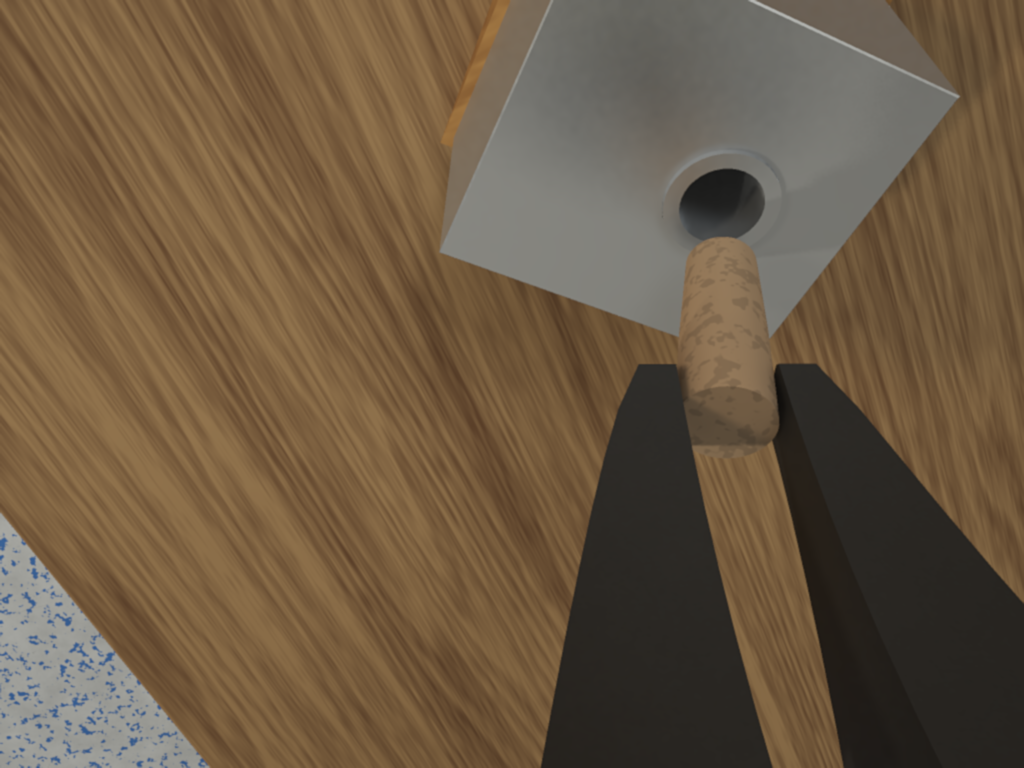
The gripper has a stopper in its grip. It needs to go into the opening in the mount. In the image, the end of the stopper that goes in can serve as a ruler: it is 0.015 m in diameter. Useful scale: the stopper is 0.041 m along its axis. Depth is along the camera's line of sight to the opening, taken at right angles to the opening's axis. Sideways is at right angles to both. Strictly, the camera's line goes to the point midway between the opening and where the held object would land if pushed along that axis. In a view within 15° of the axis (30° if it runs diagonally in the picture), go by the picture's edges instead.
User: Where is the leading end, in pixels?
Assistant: (720,265)
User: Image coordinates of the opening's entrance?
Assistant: (721,206)
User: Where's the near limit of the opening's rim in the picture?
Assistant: (712,171)
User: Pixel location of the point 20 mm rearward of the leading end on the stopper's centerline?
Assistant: (723,334)
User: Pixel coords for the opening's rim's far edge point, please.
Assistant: (731,240)
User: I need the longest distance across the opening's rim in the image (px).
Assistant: 88
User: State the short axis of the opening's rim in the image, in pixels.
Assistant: 71
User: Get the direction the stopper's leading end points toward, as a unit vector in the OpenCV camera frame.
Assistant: [0.14, -0.68, 0.72]
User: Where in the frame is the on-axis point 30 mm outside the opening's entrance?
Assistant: (750,303)
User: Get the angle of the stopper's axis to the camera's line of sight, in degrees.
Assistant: 36
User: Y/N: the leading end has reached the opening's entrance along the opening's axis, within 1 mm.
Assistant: no
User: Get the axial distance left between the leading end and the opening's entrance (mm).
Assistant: 8.1
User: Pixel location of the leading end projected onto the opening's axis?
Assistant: (728,230)
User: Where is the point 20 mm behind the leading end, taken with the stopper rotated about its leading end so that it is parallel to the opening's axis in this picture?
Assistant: (738,333)
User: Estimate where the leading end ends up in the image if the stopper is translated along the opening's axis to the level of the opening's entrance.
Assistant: (714,241)
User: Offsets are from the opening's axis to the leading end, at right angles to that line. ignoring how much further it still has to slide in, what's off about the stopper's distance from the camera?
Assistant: it's too far
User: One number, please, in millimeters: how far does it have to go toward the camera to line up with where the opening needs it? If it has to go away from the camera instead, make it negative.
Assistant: +7.2 mm
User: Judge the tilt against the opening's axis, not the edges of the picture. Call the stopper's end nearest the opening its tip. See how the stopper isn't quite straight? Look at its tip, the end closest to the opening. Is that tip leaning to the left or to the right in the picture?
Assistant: Right
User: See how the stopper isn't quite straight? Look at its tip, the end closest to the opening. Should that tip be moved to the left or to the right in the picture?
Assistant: Left
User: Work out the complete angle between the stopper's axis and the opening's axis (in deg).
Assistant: 8
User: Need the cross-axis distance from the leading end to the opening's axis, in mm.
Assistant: 7.8
